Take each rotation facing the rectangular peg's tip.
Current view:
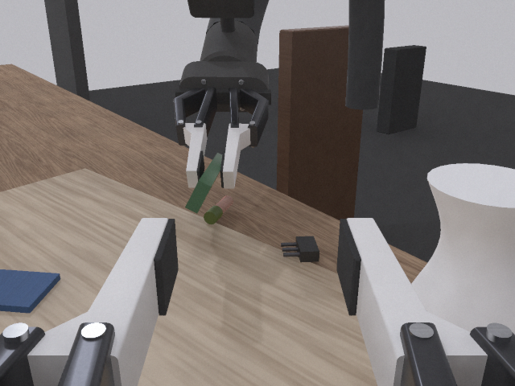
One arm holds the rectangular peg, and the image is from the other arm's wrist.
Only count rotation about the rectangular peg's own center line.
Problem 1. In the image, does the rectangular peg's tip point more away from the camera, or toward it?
toward
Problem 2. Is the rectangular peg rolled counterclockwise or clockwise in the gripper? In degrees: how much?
27° clockwise
